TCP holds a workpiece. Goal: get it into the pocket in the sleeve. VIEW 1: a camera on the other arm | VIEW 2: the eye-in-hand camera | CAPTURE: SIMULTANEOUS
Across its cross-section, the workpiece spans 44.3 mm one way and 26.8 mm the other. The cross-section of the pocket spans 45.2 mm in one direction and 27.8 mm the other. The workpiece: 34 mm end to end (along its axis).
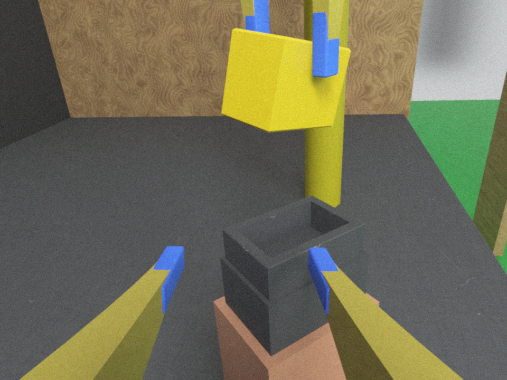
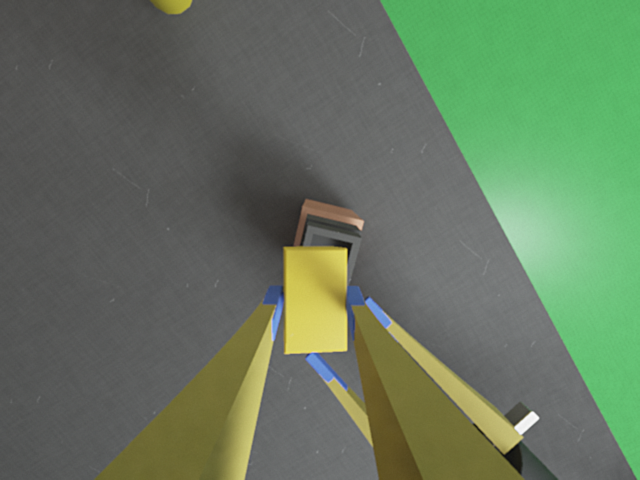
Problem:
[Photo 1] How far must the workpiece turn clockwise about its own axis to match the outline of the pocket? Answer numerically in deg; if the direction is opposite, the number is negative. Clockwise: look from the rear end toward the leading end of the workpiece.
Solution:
12.7
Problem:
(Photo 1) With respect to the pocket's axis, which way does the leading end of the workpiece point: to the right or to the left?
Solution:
left
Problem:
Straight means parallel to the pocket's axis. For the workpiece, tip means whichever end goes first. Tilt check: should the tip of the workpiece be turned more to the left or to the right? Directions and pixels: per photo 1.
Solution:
right
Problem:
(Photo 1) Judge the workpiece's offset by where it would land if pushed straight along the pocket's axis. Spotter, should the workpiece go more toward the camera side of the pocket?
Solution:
Yes
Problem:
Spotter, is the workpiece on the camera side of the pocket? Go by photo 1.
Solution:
No
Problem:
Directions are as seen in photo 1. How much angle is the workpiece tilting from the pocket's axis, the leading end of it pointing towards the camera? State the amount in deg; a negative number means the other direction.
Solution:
4.5
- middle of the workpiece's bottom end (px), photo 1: (279, 121)
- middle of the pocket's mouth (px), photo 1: (293, 226)
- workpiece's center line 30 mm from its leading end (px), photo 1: (292, 49)
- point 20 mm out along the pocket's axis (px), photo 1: (292, 187)
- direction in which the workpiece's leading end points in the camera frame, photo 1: [-0.16, 0.91, 0.38]
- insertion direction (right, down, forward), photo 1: [0.06, 0.90, 0.44]
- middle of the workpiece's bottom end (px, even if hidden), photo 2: (308, 288)
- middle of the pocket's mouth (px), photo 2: (325, 269)
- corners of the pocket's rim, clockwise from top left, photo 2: (313, 233), (352, 243), (336, 303), (298, 295)
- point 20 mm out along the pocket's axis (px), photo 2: (326, 279)
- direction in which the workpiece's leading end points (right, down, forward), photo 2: [-0.13, 0.00, 0.99]
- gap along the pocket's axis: 47.5 mm
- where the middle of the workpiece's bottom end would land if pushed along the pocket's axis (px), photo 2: (310, 263)
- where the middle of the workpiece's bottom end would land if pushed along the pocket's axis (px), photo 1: (282, 215)
